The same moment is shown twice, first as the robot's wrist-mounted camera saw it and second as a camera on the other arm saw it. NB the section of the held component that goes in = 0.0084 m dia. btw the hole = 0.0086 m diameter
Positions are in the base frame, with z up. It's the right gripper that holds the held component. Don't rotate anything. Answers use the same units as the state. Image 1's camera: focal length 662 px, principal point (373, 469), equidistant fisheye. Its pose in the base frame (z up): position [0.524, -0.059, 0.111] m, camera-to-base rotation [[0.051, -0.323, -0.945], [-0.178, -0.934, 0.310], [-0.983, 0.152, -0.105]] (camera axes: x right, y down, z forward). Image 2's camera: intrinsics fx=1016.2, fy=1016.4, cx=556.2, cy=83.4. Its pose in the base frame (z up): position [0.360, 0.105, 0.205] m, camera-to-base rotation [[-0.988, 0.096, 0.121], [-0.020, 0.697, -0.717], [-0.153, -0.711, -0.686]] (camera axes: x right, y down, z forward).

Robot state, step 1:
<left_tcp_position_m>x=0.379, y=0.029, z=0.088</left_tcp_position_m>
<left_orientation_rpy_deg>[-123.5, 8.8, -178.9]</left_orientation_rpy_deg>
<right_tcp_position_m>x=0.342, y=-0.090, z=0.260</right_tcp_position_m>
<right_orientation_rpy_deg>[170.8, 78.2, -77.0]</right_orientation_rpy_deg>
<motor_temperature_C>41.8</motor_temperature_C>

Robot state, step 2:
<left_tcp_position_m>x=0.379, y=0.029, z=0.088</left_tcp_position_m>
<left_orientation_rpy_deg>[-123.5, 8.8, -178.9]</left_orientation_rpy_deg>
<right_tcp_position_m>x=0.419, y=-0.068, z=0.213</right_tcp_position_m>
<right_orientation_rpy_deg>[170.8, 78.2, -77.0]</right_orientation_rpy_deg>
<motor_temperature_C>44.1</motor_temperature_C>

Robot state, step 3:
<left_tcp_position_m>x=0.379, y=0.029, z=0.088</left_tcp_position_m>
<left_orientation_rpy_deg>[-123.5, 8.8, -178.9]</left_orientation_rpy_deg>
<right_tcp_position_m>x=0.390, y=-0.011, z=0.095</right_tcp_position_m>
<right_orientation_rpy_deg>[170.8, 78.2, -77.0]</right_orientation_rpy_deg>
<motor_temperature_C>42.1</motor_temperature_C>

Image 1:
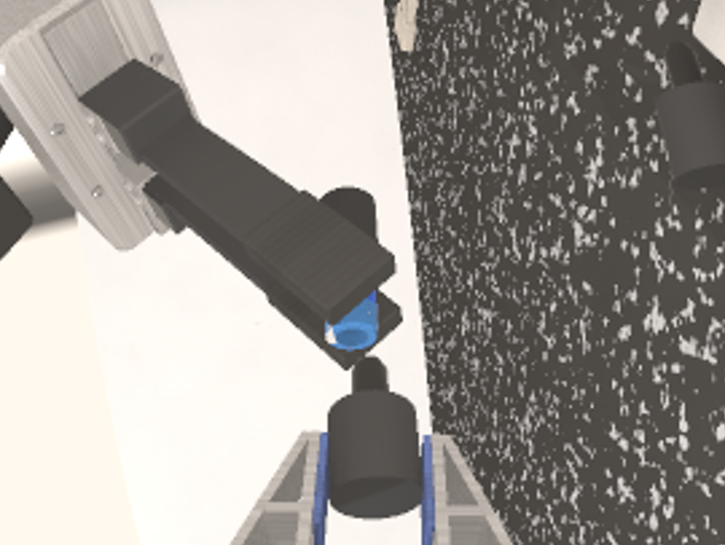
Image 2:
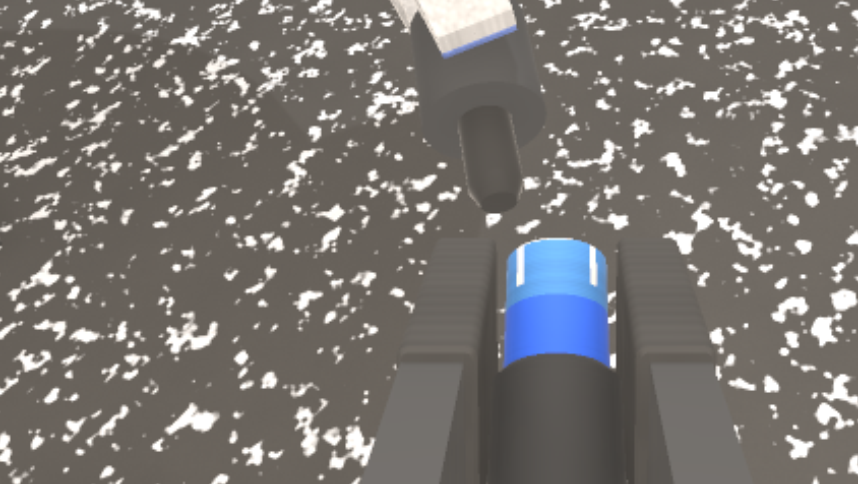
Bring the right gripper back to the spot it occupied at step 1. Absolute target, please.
x=0.342, y=-0.090, z=0.260

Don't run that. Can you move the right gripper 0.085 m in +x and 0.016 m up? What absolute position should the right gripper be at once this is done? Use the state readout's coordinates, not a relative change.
x=0.475, y=-0.011, z=0.111
